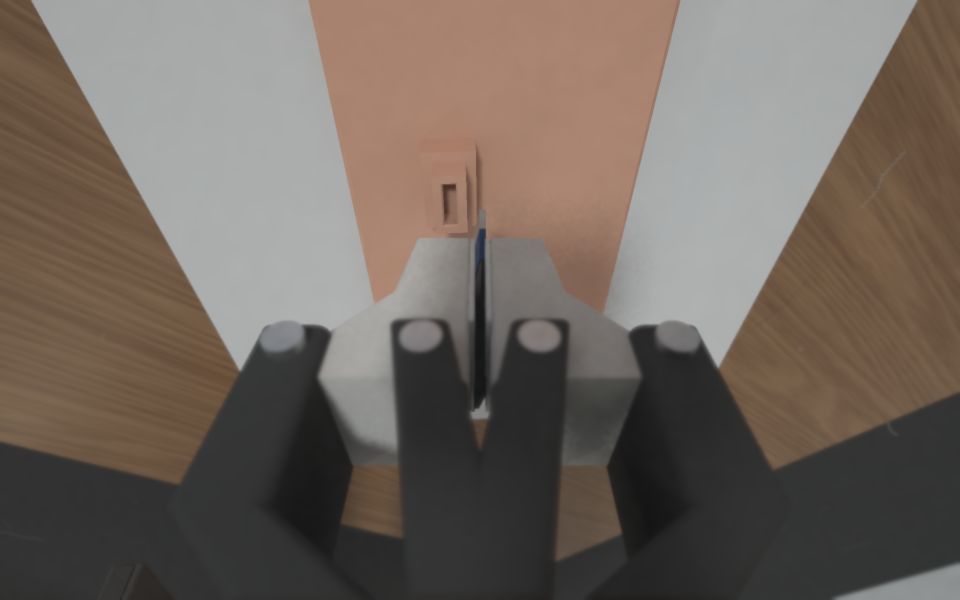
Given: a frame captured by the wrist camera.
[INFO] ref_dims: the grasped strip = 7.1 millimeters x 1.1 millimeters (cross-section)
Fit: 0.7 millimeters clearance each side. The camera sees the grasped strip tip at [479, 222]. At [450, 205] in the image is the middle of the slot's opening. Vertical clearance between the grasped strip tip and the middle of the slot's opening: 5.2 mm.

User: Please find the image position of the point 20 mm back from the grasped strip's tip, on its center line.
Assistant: [479, 325]
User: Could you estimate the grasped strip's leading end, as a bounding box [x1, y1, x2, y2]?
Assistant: [473, 209, 485, 234]
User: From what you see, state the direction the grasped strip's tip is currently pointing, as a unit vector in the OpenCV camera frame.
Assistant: [0.00, -0.88, 0.48]
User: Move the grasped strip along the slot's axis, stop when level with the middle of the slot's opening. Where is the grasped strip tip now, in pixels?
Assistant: [477, 206]
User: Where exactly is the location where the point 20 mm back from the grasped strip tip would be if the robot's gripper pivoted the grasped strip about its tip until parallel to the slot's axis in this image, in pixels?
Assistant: [487, 300]
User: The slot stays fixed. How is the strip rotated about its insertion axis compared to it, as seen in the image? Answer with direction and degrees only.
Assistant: clockwise 8 degrees
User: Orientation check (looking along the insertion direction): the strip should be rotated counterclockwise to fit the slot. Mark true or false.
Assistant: True
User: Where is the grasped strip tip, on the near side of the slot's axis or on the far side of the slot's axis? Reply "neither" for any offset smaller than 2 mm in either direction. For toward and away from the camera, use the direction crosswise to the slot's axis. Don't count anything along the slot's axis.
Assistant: neither
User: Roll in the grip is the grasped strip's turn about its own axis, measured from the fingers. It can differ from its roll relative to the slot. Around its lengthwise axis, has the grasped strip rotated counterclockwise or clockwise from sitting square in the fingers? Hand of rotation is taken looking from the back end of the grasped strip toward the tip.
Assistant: clockwise
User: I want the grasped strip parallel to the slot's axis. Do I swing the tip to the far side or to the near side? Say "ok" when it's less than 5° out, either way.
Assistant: far side
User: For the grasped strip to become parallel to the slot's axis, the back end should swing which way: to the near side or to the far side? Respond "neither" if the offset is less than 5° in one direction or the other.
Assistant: near side
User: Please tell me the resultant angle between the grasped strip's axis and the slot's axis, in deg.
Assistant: 18
